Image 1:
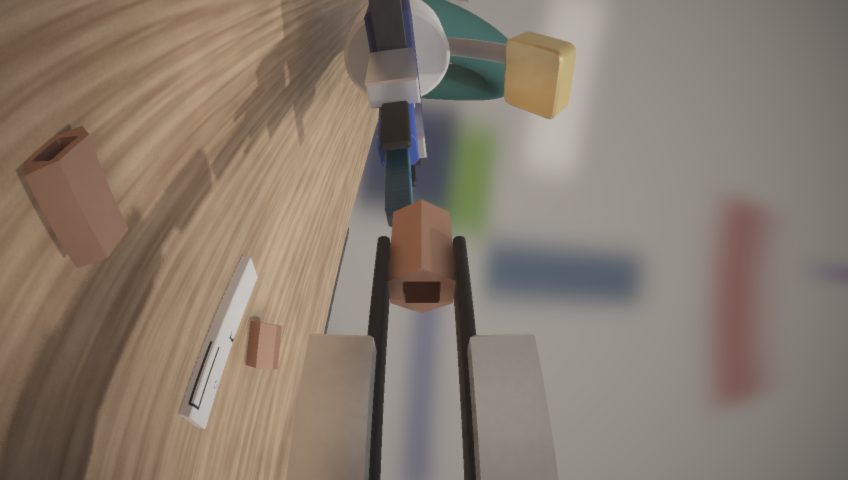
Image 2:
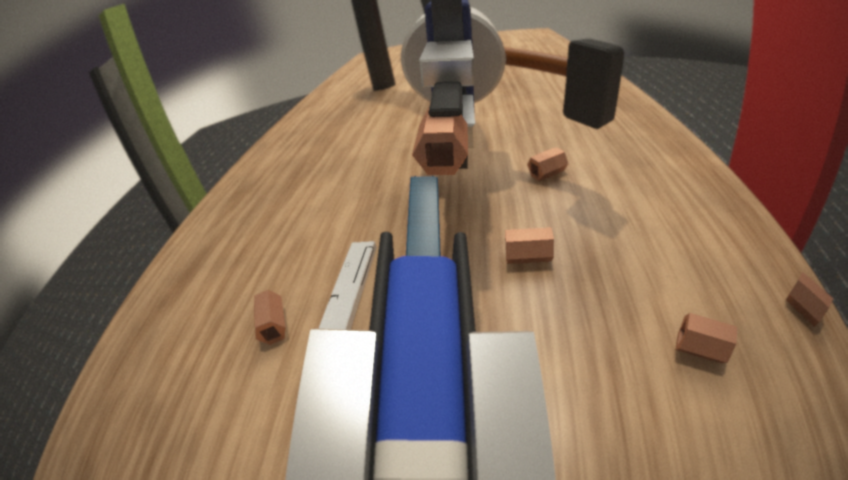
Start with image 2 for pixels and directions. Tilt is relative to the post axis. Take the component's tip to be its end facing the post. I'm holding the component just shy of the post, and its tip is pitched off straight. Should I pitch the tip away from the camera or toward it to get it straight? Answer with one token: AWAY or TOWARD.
AWAY

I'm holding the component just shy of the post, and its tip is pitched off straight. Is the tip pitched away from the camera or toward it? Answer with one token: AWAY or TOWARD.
TOWARD

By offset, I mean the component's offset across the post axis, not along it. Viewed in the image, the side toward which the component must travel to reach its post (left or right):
Left

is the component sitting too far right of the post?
yes

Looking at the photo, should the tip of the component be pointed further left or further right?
It should be pointed further right.

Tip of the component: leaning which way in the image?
Left

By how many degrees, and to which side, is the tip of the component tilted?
5° to the left

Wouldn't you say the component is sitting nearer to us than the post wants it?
Yes

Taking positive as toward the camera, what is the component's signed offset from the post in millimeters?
+7.3 mm
